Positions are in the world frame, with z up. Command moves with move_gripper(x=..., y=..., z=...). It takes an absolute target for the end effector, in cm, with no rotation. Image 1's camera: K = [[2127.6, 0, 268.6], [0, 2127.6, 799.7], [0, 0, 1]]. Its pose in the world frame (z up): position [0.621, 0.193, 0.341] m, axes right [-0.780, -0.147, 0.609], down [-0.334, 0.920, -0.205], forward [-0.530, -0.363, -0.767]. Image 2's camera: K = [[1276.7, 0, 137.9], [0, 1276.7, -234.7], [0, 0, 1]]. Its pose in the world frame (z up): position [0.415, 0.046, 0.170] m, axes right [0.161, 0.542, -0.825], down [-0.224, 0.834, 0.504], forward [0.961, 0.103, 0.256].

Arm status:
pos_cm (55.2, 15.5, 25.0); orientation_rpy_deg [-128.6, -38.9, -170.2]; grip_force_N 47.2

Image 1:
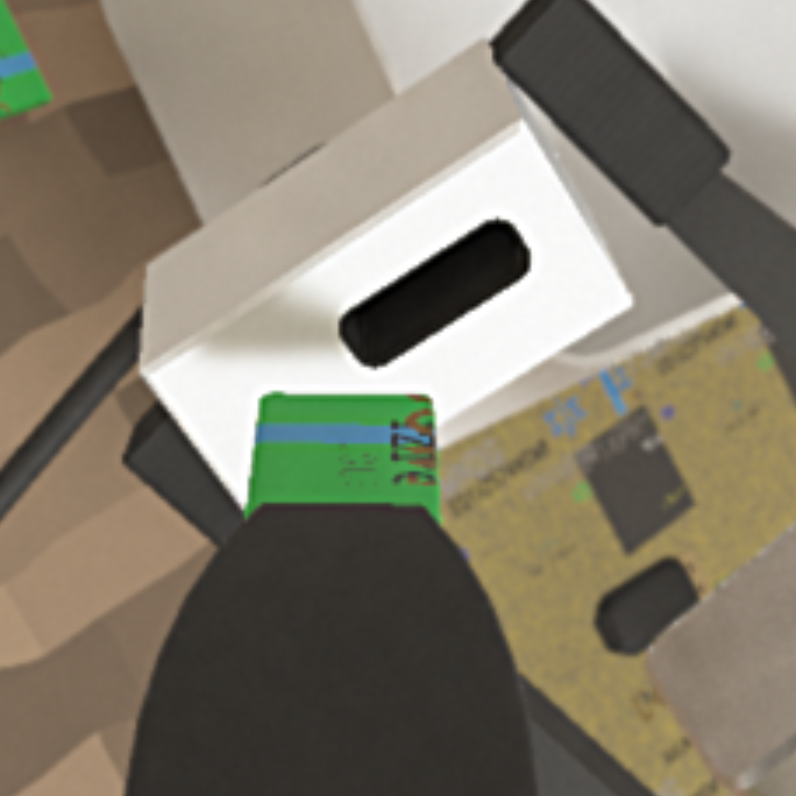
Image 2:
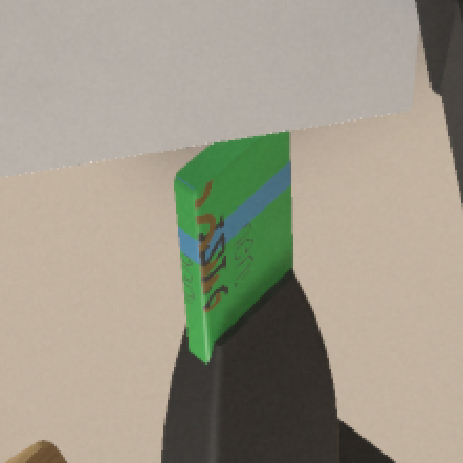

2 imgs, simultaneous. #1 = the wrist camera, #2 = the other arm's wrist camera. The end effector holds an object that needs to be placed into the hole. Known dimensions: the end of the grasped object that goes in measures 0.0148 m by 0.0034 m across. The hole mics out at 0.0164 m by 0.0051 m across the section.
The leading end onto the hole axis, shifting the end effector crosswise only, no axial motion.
move_gripper(x=55.0, y=15.0, z=25.9)

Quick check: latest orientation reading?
[-128.6, -38.9, -170.2]

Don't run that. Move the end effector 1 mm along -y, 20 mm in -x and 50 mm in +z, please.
move_gripper(x=53.2, y=15.4, z=30.0)
